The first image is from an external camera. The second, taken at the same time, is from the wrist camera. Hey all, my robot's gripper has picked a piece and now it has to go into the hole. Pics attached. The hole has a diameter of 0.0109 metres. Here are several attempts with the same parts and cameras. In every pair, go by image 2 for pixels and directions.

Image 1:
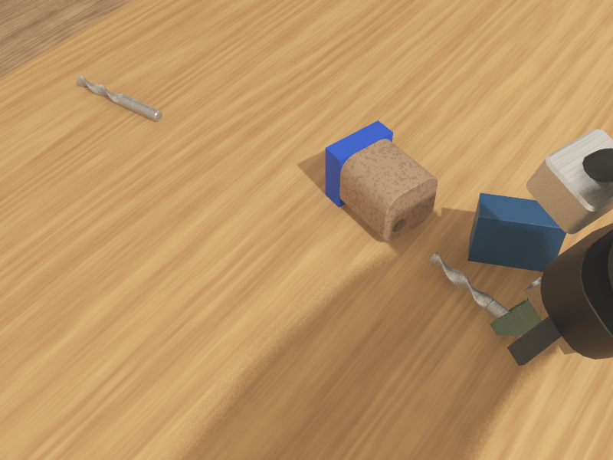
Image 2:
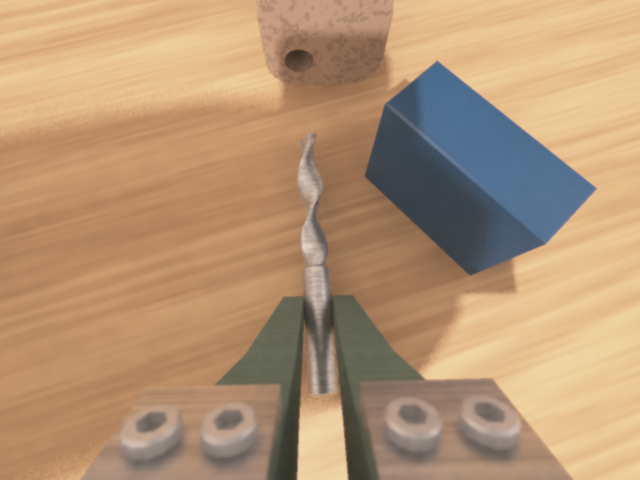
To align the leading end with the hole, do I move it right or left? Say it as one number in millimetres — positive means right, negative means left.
-2.6

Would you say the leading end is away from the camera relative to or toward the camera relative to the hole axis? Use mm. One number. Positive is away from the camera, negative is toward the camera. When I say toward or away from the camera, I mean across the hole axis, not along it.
4.9

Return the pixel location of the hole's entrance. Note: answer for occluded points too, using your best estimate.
(299, 61)

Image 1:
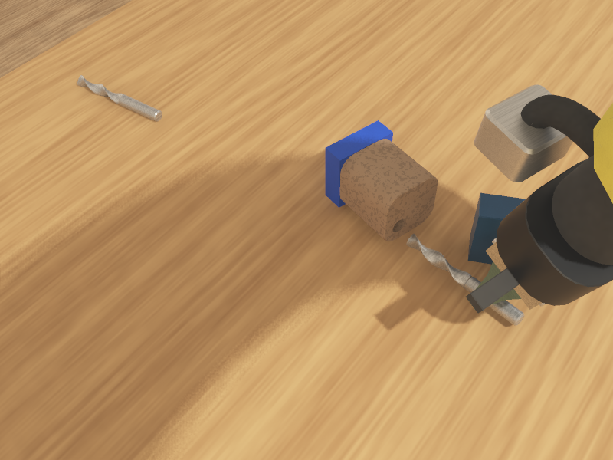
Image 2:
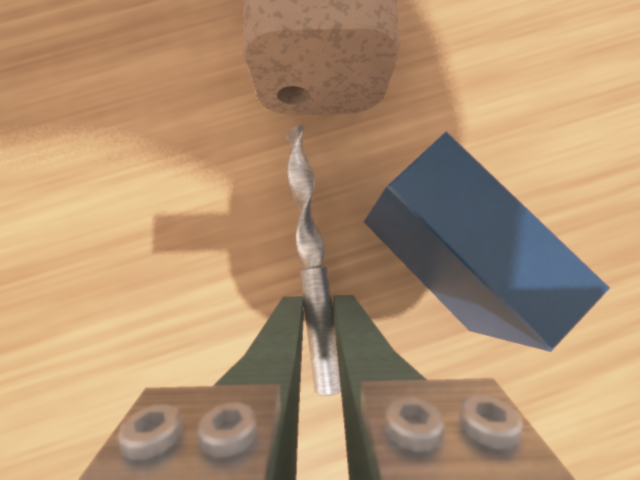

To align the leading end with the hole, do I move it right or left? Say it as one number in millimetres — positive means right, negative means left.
-0.5

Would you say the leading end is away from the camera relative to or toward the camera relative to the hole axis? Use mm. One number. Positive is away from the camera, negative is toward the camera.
3.9

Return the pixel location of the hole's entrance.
(293, 95)

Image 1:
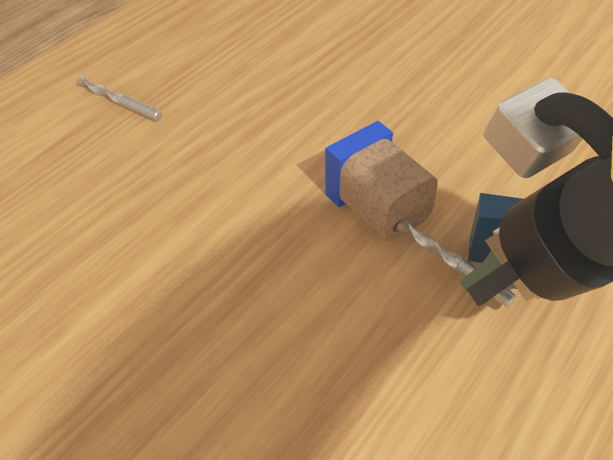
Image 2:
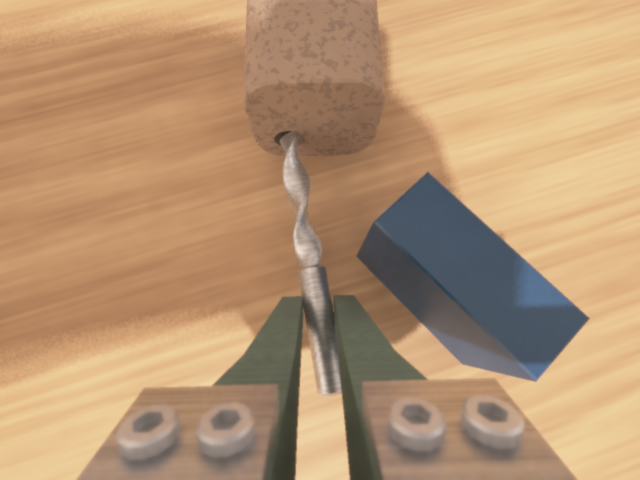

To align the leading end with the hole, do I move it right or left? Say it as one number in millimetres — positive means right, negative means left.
0.1

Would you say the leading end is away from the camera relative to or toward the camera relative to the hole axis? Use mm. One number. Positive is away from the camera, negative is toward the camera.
-3.1

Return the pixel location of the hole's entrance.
(289, 139)

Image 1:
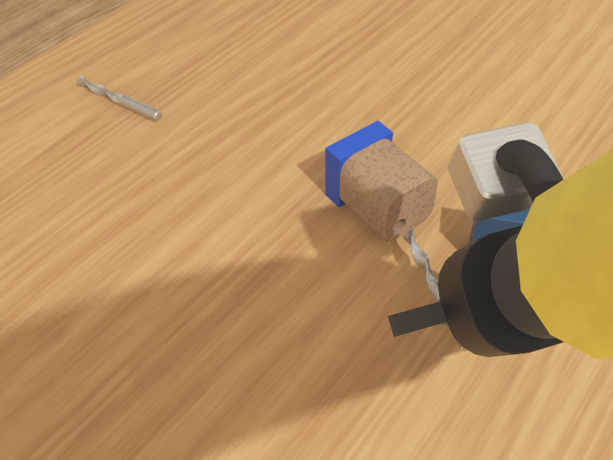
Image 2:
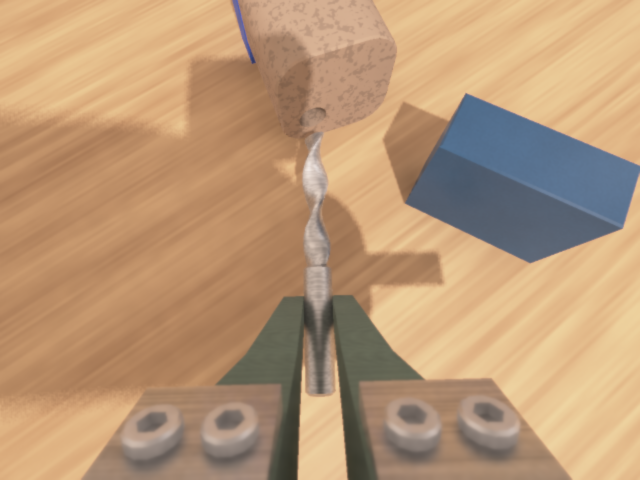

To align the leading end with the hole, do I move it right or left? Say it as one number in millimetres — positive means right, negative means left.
2.3

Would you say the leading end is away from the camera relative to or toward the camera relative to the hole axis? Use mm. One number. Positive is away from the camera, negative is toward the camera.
-6.4

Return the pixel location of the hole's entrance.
(312, 117)
